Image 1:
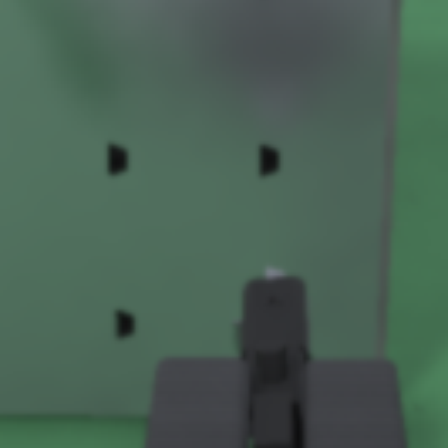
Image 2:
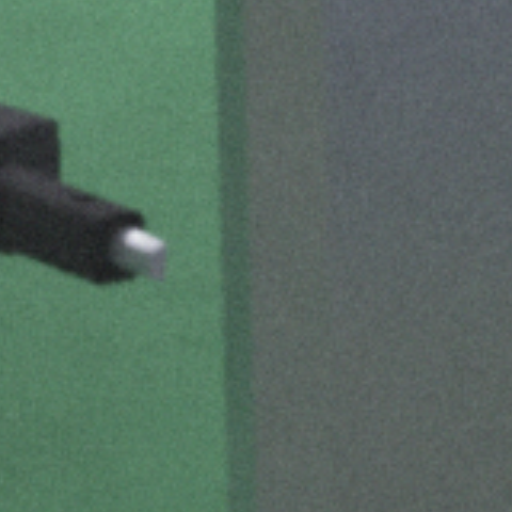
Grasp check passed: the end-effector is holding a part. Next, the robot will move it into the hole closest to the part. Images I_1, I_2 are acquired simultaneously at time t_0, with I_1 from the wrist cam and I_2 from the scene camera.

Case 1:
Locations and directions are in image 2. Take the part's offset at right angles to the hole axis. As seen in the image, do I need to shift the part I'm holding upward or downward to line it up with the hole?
upward
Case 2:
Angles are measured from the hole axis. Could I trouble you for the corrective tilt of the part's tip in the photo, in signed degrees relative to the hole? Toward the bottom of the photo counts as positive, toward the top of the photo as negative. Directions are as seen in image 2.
-2°
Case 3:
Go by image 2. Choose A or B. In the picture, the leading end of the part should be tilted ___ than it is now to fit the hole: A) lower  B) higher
B
